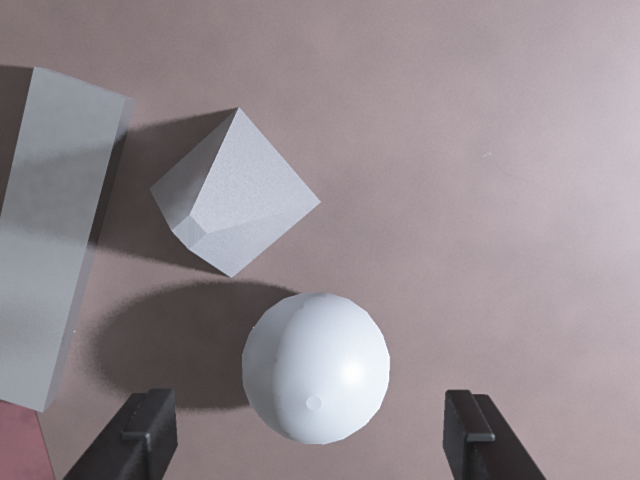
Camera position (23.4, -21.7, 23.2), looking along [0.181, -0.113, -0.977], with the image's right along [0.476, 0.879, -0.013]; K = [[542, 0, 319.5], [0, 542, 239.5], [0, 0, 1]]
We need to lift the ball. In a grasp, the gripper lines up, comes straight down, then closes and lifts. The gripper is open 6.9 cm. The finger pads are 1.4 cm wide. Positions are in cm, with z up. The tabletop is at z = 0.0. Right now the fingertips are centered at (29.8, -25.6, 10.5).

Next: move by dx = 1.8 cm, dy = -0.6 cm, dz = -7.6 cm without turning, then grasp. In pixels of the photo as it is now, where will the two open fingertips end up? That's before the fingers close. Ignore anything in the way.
(237, 359) and (408, 360)

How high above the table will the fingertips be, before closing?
2.9 cm

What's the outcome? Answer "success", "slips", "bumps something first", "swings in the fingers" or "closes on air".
success

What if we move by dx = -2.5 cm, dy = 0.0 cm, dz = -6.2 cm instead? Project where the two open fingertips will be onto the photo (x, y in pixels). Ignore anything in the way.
(186, 271) and (377, 271)

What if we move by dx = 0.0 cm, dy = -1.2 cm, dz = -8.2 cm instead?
(205, 324) and (373, 324)

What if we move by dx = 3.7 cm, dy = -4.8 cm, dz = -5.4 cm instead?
(159, 474) and (342, 475)

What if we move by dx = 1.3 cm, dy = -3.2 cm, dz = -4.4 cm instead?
(153, 418) and (350, 419)
